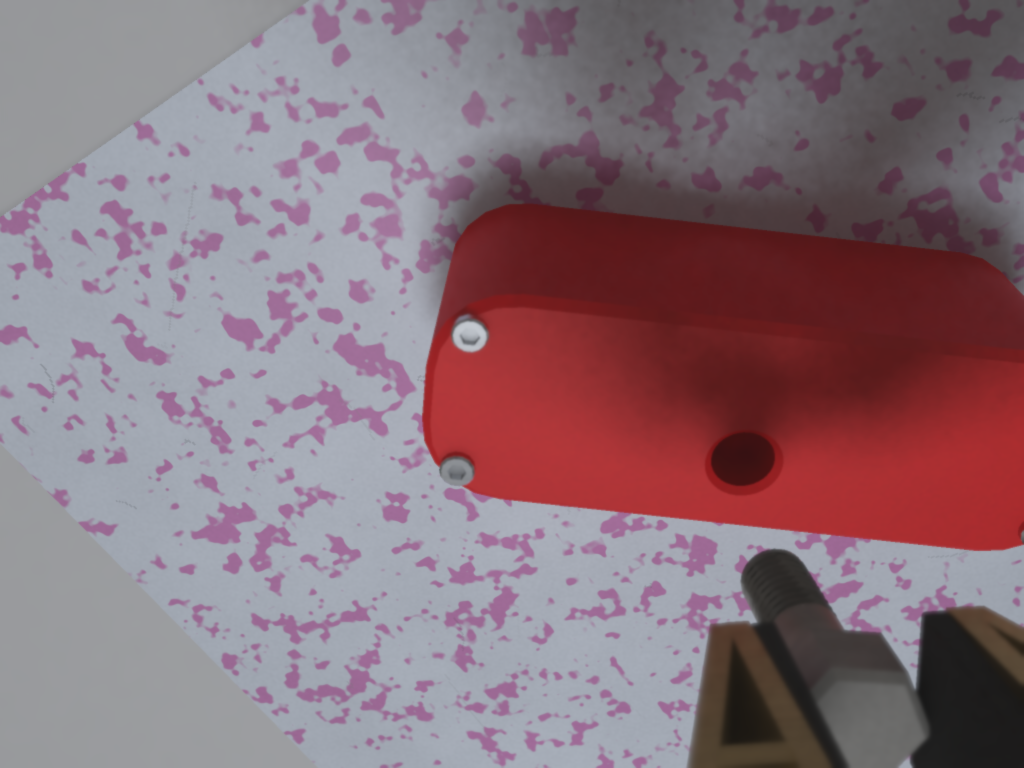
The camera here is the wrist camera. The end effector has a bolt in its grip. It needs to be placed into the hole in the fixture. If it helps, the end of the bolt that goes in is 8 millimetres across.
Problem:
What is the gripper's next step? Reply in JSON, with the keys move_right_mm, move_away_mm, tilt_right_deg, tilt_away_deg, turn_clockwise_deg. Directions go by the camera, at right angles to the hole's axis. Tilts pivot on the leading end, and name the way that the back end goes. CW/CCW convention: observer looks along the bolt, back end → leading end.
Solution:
{"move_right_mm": 0.4, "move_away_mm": -1.1, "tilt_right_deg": -7, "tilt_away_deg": 8, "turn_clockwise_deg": 0}
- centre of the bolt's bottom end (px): (772,577)
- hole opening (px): (744,463)
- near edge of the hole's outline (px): (736,437)
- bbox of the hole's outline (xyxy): [711, 435, 776, 489]
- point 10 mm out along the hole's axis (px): (755,505)
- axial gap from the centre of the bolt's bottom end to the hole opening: 22.9 mm
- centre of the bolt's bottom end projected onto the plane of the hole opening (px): (743,470)
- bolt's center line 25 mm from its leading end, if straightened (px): (818,741)
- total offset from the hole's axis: 1.2 mm
